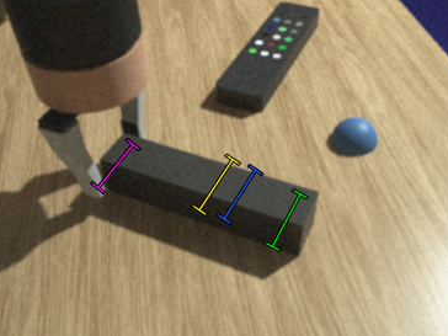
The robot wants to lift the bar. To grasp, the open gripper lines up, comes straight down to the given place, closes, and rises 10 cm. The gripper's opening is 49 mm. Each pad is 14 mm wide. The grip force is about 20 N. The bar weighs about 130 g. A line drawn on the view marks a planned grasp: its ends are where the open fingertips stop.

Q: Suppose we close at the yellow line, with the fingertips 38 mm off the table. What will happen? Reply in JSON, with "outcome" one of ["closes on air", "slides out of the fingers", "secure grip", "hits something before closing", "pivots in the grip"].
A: {"outcome": "closes on air"}
